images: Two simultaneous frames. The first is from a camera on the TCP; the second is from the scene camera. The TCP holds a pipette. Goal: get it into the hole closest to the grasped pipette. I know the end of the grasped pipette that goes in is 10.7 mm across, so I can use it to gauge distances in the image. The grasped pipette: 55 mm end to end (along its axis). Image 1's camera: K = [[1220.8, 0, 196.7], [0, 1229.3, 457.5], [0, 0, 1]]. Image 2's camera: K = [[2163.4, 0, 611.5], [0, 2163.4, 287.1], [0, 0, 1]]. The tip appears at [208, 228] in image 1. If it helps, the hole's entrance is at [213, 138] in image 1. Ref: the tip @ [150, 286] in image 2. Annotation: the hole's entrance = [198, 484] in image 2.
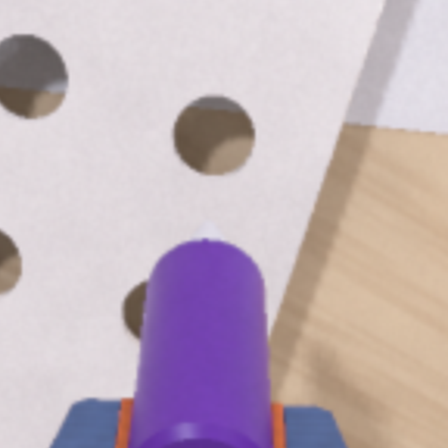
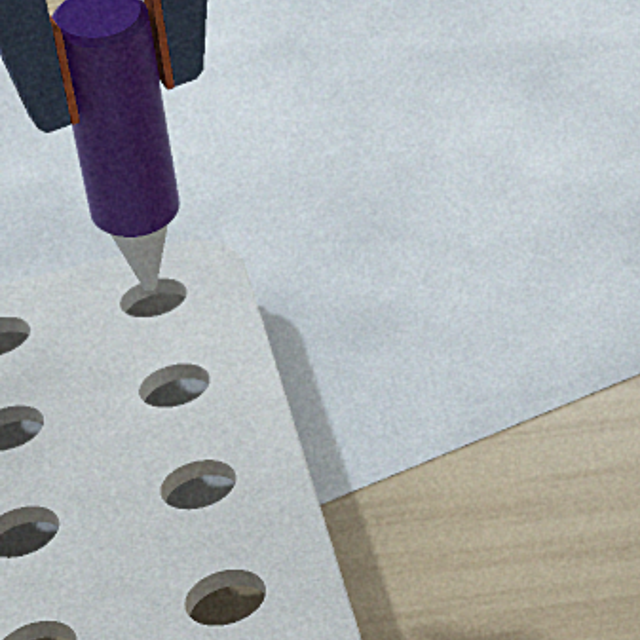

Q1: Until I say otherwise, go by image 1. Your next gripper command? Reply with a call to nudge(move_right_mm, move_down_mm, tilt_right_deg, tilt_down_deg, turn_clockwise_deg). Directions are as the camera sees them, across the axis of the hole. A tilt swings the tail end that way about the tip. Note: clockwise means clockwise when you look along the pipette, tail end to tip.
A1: nudge(0.3, -3.7, 0, -12, 0)
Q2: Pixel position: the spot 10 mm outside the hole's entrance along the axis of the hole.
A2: [213, 149]
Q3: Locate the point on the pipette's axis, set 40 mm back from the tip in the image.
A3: [202, 400]
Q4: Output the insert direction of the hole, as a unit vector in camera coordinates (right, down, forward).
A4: [0.02, -0.41, 0.91]
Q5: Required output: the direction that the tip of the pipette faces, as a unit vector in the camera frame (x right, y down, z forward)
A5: [0.02, -0.58, 0.81]
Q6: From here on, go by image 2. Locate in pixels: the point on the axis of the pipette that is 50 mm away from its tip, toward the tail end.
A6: [103, 40]
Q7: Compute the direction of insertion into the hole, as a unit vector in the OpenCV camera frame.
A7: [0.10, 0.82, 0.57]
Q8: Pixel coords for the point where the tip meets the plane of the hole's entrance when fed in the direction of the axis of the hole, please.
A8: [205, 495]
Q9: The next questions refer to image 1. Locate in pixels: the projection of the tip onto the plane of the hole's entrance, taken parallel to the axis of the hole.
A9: [211, 161]
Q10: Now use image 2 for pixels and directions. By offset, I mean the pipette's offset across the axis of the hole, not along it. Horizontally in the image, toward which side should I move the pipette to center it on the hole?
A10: The left.
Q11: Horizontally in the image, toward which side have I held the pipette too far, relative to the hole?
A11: The right.
